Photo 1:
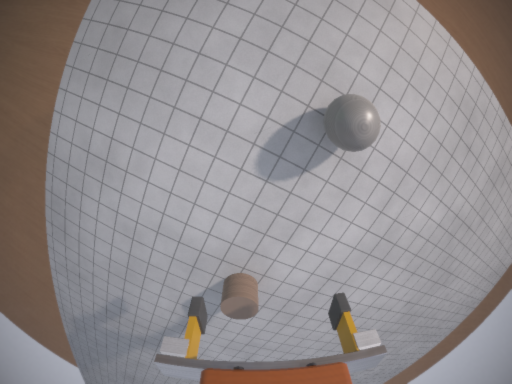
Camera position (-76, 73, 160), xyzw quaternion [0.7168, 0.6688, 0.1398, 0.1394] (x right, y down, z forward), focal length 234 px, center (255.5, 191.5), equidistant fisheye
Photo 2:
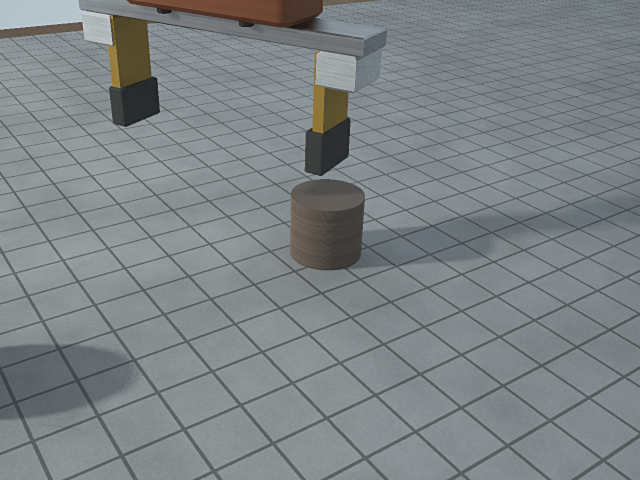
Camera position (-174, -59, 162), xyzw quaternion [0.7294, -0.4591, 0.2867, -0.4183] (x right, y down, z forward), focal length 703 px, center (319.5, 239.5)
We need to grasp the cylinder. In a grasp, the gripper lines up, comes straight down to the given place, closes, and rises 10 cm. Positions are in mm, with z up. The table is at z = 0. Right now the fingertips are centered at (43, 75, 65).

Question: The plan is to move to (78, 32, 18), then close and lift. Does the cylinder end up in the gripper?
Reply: Yes.

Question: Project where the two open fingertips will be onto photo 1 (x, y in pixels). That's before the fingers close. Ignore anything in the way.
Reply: (175, 291) and (264, 294)
